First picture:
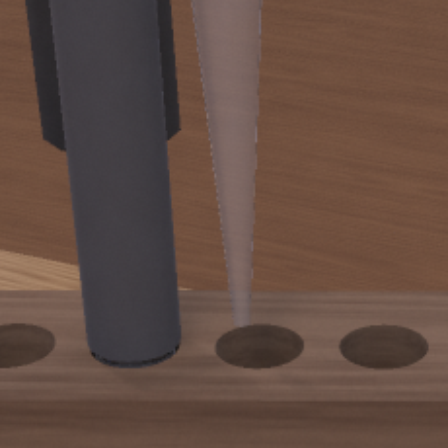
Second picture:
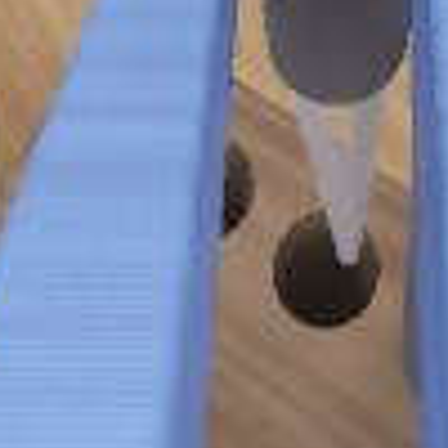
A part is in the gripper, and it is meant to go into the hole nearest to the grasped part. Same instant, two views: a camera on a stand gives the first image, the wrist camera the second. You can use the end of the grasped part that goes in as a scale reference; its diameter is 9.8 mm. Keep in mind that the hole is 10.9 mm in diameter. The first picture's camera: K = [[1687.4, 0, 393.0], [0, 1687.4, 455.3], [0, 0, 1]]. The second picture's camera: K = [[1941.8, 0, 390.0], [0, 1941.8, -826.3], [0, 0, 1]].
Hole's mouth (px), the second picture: (326, 268)
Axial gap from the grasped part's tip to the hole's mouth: 3.9 mm
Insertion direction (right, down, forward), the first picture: [0.00, 0.83, 0.55]
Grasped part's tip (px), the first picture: (242, 323)
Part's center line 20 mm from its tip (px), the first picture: (234, 166)
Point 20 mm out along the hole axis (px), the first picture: (252, 195)
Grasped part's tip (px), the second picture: (348, 254)
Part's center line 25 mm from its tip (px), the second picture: (344, 165)
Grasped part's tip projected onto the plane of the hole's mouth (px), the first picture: (243, 350)
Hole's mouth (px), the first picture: (259, 346)
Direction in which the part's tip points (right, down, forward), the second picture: [0.00, 0.71, 0.70]
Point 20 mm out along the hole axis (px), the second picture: (325, 193)

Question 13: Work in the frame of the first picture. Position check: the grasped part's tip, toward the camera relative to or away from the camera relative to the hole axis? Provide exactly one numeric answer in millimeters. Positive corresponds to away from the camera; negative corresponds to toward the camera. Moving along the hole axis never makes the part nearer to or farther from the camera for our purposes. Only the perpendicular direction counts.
-1.0
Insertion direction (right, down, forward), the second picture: [-0.02, 0.74, 0.68]

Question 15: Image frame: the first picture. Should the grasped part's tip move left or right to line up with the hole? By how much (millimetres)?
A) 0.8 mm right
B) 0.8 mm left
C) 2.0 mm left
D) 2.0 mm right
D

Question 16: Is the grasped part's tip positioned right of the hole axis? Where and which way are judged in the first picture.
No
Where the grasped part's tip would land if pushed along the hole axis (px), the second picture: (348, 267)

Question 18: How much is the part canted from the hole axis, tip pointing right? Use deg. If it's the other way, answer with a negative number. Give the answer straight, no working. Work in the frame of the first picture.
0
